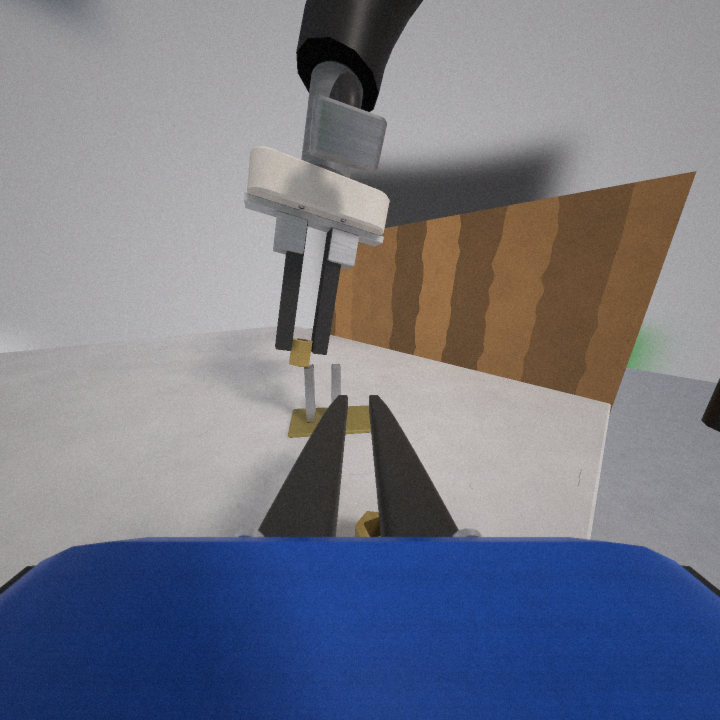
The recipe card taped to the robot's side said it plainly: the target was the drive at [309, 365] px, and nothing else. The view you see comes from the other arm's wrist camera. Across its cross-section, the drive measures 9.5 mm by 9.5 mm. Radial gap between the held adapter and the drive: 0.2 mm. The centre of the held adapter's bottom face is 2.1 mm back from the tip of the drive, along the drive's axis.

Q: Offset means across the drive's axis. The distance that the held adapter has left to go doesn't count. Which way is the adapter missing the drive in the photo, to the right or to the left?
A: It's missing it to the left.
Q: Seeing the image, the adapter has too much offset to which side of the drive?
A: The left
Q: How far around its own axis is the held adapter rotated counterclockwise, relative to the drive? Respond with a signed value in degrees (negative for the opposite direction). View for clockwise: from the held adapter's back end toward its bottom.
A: 0.8
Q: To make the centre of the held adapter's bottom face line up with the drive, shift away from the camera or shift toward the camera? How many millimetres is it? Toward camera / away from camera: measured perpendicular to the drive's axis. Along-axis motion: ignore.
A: Can't tell exactly from this view: probably between 3 mm toward and 11 mm away. A closer look or another angle would help.
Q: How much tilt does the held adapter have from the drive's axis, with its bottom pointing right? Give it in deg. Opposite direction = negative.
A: -10.1
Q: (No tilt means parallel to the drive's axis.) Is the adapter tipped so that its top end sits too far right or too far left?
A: right
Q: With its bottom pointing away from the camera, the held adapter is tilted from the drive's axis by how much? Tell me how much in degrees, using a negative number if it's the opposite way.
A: -3.8
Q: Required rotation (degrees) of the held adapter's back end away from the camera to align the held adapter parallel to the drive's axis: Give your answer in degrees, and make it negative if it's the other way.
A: -3.8
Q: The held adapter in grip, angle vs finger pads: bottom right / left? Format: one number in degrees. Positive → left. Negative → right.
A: 0.0
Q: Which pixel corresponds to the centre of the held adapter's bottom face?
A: [299, 364]
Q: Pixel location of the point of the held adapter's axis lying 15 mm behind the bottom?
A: [301, 349]
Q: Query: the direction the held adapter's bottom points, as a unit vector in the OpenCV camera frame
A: [-0.18, 0.96, 0.19]
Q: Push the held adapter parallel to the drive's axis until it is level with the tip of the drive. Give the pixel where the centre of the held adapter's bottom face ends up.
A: [299, 366]
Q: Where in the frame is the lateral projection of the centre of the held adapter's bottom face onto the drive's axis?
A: [308, 363]
